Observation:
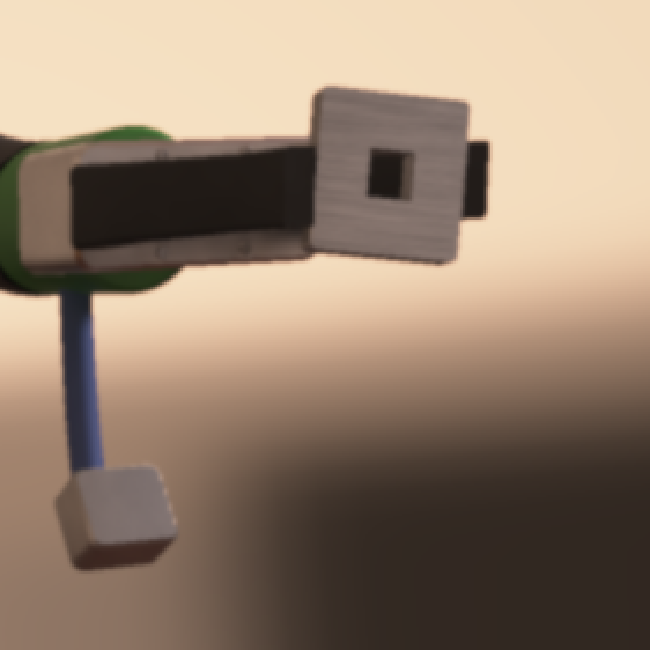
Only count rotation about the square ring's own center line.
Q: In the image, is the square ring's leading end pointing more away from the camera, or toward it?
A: toward
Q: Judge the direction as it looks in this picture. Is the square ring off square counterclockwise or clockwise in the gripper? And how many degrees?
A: 9° clockwise
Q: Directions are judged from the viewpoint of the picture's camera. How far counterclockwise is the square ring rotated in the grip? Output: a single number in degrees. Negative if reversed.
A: -9
